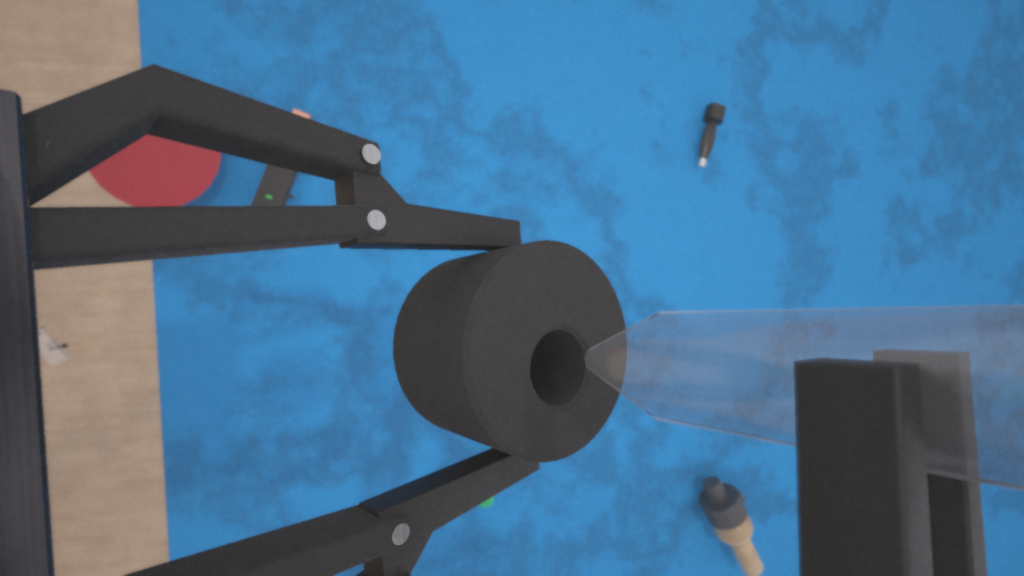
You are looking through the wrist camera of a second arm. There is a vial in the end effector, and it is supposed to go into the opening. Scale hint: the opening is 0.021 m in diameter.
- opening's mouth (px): [562, 368]
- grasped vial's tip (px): [592, 359]
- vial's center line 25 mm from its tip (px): [699, 368]
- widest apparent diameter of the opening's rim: 77 px
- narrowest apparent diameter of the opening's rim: 55 px
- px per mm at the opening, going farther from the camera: 2.6
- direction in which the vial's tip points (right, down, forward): [-0.62, 0.06, 0.78]
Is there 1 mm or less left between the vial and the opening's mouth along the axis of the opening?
no
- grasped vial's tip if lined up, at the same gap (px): [631, 376]
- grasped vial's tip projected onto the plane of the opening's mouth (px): [524, 353]
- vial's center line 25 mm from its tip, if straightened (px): [698, 368]
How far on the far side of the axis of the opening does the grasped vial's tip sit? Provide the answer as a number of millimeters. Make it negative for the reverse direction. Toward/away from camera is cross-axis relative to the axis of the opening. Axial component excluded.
-13.9
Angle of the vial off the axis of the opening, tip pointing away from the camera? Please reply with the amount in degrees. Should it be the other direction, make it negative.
-1
